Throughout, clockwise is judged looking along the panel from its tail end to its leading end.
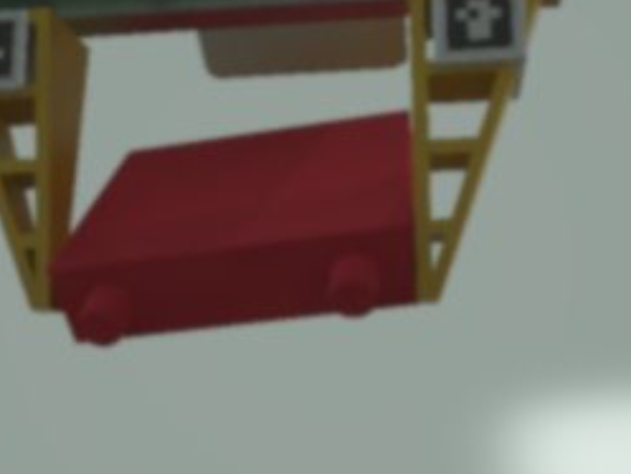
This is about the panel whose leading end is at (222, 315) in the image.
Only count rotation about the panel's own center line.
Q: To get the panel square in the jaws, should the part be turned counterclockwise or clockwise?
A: counterclockwise
